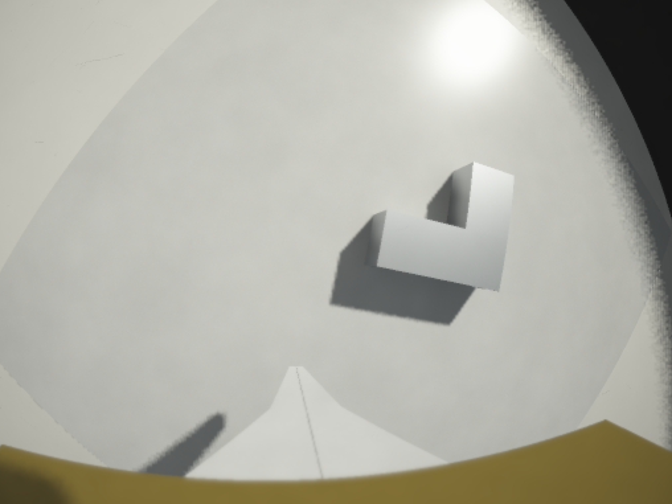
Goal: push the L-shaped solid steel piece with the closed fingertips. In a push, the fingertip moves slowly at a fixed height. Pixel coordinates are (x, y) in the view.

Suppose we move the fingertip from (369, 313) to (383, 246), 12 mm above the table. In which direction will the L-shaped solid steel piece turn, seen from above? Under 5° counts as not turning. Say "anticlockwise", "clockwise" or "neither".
clockwise

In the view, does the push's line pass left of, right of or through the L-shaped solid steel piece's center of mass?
Left of it

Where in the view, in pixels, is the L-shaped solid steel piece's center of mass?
(452, 235)

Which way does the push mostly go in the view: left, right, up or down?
up
